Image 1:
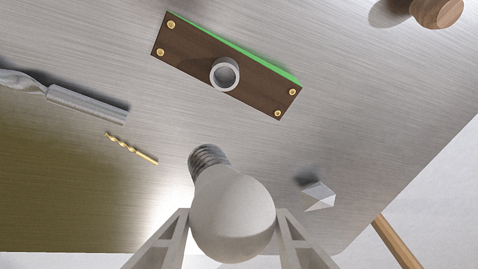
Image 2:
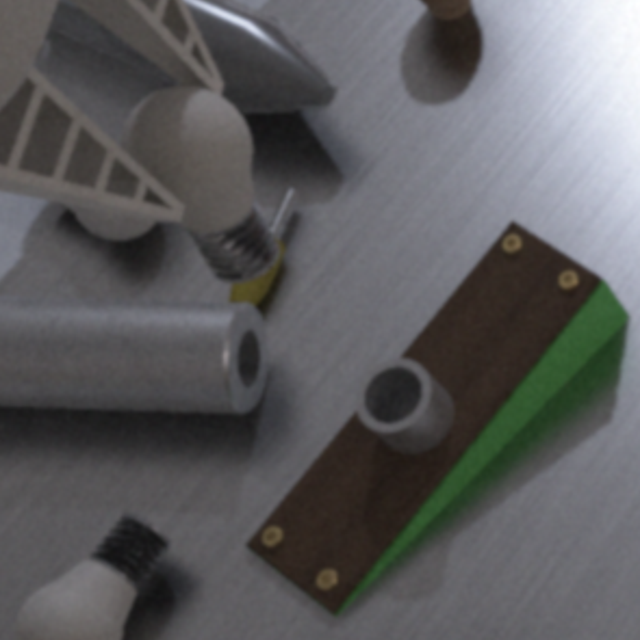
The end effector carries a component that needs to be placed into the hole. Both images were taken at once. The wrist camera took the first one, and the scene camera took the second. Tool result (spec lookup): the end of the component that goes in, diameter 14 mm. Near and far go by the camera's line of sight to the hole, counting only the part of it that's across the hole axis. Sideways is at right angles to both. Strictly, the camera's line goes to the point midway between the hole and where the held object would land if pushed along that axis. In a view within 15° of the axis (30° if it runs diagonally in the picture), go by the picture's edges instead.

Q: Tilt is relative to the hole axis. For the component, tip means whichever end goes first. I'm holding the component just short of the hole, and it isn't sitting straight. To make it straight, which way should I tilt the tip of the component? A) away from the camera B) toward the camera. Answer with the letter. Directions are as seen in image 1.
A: B
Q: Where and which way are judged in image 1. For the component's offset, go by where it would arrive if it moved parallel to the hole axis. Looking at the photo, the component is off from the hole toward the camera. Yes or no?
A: No
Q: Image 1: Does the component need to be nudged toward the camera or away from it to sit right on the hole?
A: Toward it
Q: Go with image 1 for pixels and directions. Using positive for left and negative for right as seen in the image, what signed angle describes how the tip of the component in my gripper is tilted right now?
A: 19°
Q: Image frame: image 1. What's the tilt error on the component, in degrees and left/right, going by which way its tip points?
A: 19° left
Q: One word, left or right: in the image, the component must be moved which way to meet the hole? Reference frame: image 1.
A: right
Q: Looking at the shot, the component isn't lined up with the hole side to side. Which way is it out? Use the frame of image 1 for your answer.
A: Left
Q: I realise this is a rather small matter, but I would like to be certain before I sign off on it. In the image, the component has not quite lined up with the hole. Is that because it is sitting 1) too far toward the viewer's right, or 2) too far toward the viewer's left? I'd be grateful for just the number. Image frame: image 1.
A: 2
